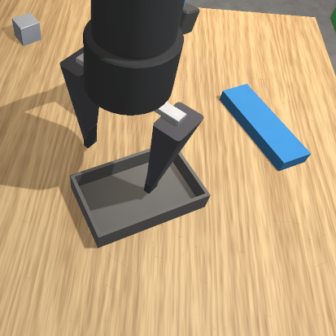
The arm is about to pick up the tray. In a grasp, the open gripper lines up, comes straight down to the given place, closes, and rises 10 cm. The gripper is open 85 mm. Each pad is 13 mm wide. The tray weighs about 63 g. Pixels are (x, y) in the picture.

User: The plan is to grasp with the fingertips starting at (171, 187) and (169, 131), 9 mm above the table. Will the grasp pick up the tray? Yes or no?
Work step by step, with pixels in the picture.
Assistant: Way in: clear.
The fingers overlap it by 17 mm from their tips.
Width at the pads: 21 mm
Once gripped, the pads press on it about 20° from head-on.
Weight: about 63 g
Center of mass: (137, 193), 72 mm horizontally from the middle of where it's gripped
The pads can hold that.
Answer: Yes
